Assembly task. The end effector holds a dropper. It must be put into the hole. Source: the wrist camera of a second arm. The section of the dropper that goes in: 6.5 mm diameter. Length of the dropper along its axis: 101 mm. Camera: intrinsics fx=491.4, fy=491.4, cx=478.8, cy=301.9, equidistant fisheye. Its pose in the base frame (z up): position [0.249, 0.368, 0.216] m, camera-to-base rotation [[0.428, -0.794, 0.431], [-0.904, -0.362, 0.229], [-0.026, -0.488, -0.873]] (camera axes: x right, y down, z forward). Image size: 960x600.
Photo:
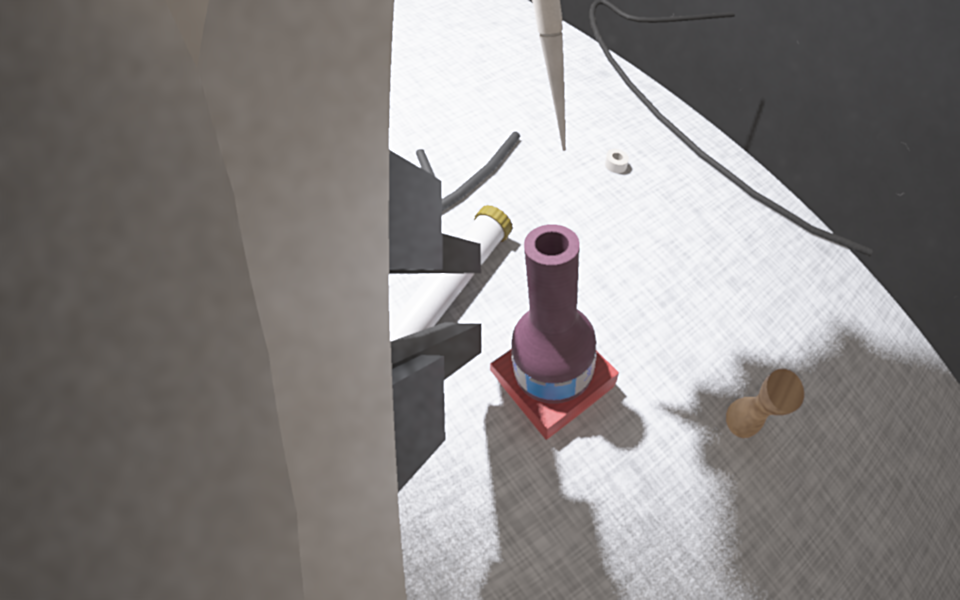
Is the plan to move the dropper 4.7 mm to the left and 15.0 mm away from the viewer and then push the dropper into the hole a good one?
No. That move goes the wrong way. Tilt the dropper's back end 3.5° to the right and 5.4° toward the viewer, pivoting on its tip. Move the dropper 4.7 mm to the left and 15.0 mm toward the viewer. Then guide it straight in.
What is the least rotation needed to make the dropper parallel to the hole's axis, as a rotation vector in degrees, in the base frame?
[5, -4, 0]
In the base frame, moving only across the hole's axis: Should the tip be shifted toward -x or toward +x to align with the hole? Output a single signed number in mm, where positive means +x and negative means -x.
-15.6
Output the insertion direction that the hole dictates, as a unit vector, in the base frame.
[-0.09, -0.16, -0.98]
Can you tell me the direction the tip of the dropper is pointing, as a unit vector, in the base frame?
[-0.15, -0.25, -0.96]
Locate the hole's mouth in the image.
(551, 243)
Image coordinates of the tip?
(564, 150)
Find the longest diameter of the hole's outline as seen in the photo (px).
35
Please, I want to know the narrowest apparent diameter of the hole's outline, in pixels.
25
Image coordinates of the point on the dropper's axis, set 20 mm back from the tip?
(557, 90)
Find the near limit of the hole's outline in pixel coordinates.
(551, 256)
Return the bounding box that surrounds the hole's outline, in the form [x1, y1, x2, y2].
[534, 231, 568, 256]
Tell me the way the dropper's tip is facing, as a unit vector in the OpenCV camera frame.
[0.18, 0.68, 0.71]
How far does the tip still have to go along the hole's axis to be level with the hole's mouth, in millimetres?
25.2 mm
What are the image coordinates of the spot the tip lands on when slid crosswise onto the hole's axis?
(549, 181)
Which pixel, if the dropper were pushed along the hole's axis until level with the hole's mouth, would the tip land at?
(565, 211)
